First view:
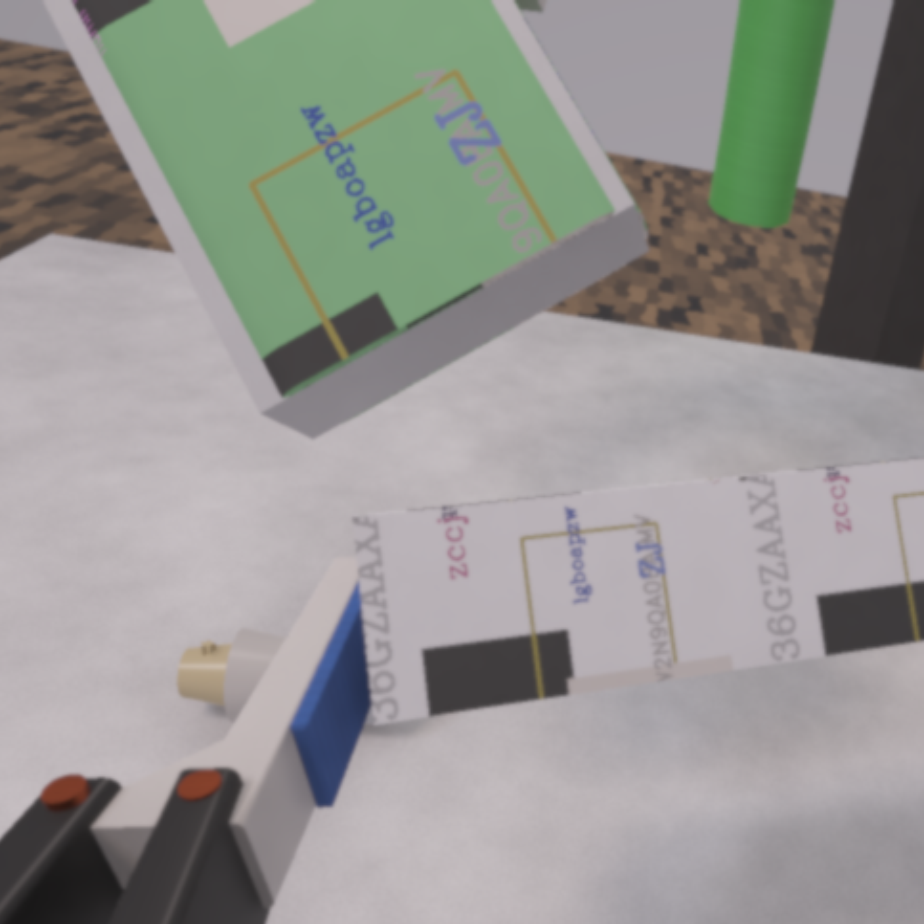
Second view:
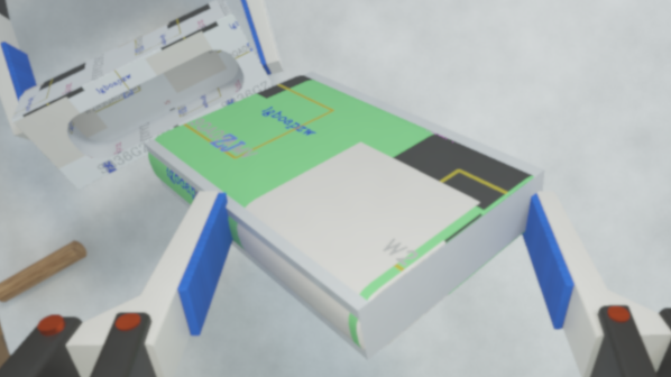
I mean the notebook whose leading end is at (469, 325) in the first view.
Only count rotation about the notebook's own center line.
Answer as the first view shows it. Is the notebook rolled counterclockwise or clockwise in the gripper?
Clockwise
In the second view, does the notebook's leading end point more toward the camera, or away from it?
Away
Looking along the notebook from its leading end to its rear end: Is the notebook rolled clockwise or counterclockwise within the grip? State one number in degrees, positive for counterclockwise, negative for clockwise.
-8
